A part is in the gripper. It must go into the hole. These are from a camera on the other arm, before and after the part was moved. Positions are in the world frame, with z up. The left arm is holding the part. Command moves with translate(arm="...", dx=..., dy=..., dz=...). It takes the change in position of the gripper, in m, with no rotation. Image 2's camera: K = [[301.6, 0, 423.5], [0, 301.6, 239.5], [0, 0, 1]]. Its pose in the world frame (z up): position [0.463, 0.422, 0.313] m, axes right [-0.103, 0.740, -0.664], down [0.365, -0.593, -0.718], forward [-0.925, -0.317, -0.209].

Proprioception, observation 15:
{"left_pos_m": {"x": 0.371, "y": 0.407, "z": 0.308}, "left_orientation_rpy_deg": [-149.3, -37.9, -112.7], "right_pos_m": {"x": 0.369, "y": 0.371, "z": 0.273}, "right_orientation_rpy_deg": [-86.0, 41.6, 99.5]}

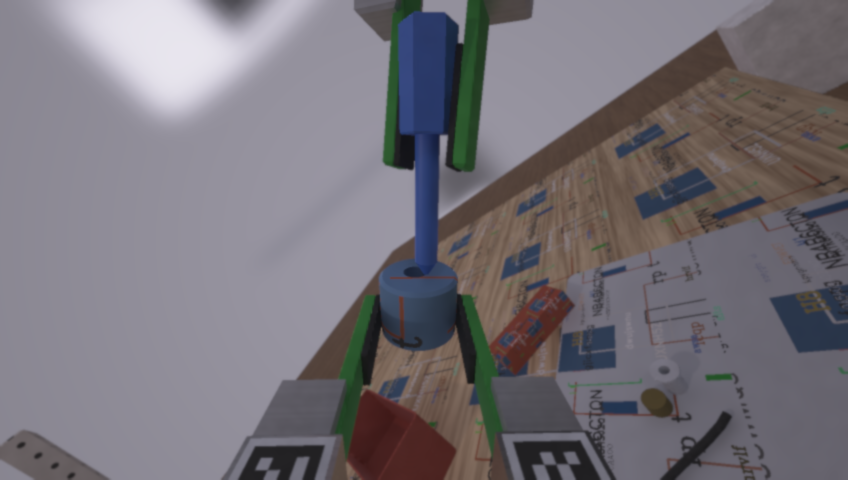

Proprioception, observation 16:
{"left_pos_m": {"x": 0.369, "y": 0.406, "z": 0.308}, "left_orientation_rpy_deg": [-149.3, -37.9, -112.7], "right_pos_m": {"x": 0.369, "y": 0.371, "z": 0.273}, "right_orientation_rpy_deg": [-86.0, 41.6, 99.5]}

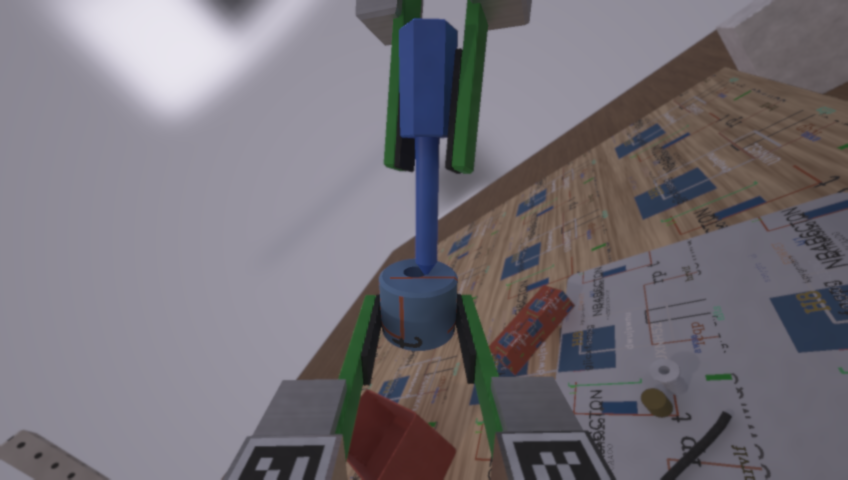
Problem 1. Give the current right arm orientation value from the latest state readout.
[-86.0, 41.6, 99.5]
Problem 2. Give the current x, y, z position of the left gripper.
{"x": 0.369, "y": 0.406, "z": 0.308}
